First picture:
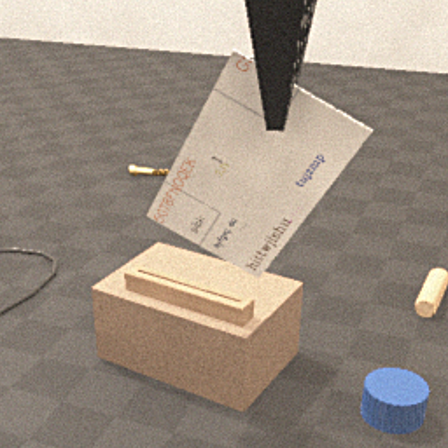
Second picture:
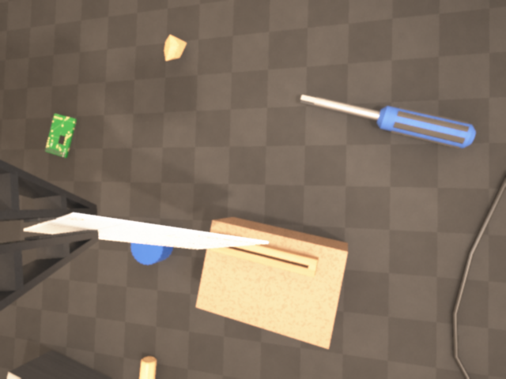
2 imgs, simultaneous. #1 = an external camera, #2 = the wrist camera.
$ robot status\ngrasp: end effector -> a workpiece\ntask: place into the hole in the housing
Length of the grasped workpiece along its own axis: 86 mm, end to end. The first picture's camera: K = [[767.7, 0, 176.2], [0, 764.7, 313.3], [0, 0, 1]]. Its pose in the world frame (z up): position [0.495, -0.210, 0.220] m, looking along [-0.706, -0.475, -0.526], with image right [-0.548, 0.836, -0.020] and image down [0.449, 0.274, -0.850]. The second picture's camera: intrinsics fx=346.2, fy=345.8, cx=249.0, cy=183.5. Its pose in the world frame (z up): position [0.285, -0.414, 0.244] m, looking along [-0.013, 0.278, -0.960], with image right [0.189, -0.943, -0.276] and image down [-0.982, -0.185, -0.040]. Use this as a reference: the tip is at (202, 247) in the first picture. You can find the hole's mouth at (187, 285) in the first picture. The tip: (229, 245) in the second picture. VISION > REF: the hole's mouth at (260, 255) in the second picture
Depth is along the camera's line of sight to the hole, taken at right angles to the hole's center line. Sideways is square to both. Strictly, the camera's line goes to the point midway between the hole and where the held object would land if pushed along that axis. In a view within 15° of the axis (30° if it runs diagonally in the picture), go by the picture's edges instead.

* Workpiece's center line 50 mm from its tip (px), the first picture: (256, 164)
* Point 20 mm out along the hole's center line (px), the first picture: (186, 245)
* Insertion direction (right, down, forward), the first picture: [0.02, 0.85, 0.53]
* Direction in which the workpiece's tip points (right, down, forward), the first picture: [-0.37, 0.55, 0.75]
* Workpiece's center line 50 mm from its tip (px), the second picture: (139, 234)
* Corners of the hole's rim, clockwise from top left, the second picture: (218, 242), (307, 265), (306, 268), (217, 245)
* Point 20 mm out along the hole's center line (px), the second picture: (251, 261)
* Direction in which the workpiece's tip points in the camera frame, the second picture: [0.70, 0.21, 0.68]
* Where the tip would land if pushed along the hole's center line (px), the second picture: (243, 240)
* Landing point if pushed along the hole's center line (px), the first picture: (203, 297)
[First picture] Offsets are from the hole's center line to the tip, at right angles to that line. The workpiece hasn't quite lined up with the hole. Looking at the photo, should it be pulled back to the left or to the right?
It should be pulled back to the left.
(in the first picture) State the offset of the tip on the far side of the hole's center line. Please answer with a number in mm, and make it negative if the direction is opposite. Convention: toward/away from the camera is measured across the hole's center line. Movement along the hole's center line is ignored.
-11.4
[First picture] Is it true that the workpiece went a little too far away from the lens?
No
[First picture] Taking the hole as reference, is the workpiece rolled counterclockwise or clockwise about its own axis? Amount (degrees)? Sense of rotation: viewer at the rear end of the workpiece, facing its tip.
Counterclockwise, 17.1°
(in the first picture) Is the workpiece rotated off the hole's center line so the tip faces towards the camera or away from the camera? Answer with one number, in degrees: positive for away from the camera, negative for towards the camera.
+22.0
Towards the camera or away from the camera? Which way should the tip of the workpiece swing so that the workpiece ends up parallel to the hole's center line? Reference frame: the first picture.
Towards
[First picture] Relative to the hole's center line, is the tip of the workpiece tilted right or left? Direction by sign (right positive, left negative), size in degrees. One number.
-23.0
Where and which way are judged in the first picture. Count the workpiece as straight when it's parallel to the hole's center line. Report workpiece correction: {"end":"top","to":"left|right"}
{"end":"top","to":"left"}
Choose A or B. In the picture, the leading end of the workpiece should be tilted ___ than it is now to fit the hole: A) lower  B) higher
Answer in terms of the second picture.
B
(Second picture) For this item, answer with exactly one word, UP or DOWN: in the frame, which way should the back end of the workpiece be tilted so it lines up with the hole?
DOWN
